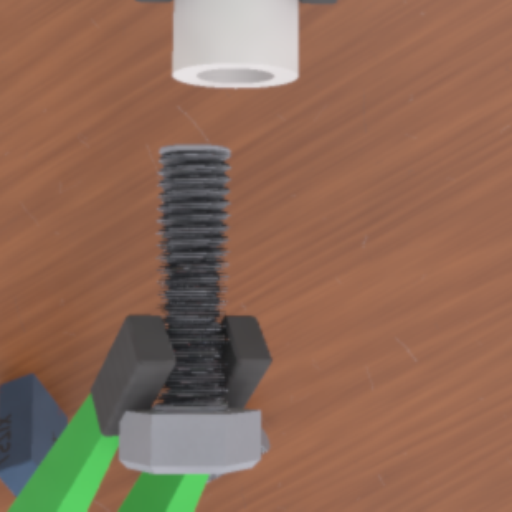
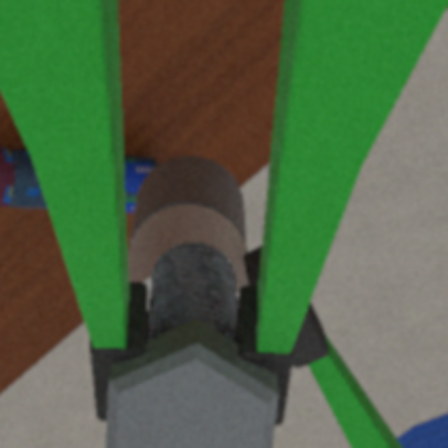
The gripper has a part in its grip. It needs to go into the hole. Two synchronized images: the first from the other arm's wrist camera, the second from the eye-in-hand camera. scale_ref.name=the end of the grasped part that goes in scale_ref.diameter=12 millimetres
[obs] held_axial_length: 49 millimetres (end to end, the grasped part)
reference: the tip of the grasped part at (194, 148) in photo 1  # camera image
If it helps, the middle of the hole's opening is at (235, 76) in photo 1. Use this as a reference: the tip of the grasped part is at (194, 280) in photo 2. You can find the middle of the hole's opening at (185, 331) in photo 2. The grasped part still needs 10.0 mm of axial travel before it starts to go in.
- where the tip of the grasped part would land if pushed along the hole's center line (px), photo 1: (195, 87)
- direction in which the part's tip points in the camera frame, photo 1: [0.00, -0.97, 0.24]
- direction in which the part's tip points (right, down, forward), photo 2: [0.00, -0.46, 0.89]
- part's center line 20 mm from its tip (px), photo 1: (192, 275)
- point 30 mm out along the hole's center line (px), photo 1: (233, 272)
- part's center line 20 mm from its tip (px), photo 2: (192, 336)
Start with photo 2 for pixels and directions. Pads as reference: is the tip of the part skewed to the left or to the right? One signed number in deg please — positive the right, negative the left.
0
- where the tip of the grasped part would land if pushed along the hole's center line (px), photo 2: (194, 255)
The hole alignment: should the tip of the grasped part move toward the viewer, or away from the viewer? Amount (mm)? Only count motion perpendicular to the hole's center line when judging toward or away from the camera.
12 mm away
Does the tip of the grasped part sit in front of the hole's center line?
yes
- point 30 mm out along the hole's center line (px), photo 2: (182, 419)
